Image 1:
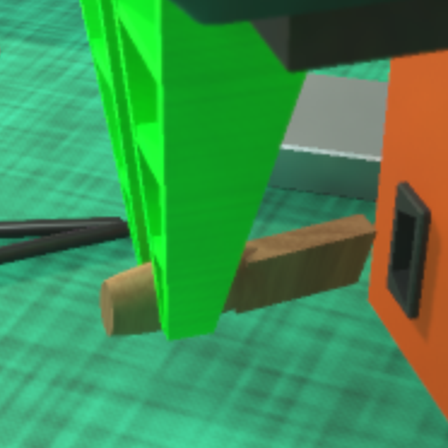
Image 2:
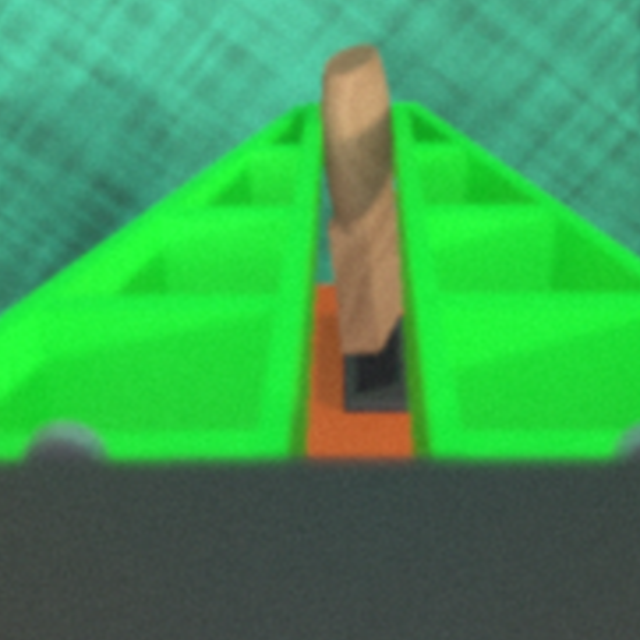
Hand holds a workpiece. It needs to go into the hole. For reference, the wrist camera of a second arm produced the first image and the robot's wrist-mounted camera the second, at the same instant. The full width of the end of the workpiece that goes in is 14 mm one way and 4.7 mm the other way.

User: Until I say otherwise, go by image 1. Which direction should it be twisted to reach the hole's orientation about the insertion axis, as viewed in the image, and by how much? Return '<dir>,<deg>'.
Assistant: counterclockwise,22
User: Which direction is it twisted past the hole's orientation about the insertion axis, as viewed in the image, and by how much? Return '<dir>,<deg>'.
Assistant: clockwise,22
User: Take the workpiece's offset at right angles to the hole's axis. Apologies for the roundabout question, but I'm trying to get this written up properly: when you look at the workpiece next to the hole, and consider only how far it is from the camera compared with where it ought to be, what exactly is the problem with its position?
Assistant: It's too close to the camera
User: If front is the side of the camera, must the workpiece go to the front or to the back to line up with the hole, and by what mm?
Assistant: To the back, 2 mm.
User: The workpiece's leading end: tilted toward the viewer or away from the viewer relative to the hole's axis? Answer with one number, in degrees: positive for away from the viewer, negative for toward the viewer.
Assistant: 3
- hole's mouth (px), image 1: [402, 252]
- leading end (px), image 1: [361, 245]
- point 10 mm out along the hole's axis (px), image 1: [341, 263]
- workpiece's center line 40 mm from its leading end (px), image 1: [112, 307]
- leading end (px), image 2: [376, 326]
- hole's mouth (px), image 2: [376, 355]
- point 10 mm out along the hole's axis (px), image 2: [376, 296]
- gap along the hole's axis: 7 mm
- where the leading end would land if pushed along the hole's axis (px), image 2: [376, 367]
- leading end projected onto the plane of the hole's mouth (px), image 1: [404, 238]
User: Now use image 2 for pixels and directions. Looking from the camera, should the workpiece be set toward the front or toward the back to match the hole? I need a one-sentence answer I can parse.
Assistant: It should be set toward the back.
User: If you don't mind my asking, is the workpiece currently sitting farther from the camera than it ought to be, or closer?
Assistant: closer
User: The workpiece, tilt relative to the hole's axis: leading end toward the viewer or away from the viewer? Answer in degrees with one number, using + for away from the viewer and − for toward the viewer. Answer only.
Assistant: -1
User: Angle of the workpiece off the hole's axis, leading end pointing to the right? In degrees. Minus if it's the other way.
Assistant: 5
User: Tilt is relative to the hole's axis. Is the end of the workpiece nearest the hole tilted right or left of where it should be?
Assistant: right
